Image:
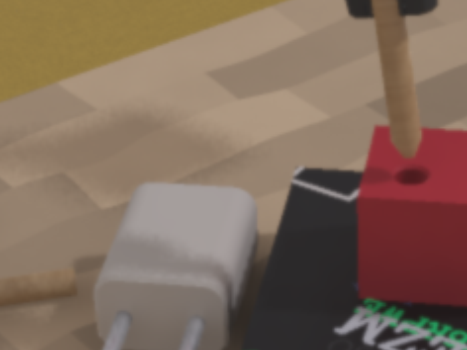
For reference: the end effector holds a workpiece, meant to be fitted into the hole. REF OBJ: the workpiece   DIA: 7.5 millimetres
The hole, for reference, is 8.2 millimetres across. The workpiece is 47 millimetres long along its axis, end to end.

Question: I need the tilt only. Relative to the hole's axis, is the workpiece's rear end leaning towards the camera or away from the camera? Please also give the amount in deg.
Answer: Away, 21°
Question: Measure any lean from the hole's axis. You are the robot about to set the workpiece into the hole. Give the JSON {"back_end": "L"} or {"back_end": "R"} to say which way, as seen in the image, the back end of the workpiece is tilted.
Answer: {"back_end": "L"}
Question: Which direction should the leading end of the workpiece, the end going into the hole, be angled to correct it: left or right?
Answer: left
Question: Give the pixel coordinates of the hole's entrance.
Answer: [410, 174]
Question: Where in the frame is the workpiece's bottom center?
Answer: [409, 157]
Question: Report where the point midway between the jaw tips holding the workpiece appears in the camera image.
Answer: [393, 15]
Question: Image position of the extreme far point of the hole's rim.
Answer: [410, 166]
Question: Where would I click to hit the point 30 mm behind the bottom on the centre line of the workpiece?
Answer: [392, 36]
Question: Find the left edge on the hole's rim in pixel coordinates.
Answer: [394, 174]
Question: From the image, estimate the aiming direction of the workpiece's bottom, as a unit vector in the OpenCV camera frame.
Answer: [0.15, 0.98, 0.15]
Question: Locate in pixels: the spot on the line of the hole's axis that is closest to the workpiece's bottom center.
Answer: [410, 155]
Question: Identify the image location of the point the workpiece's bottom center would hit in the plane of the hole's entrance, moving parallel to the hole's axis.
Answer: [409, 176]
